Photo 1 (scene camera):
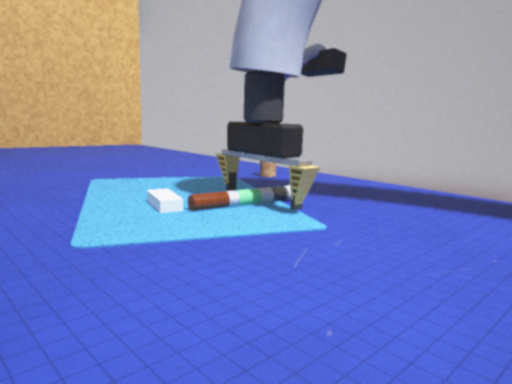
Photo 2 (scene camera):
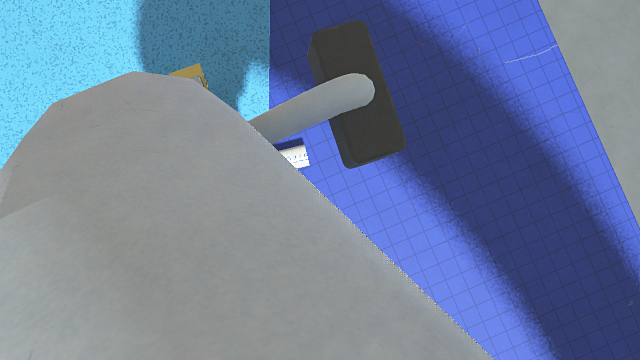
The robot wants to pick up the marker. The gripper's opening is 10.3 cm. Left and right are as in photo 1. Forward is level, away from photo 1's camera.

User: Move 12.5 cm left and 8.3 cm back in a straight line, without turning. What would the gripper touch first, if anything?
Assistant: The eraser
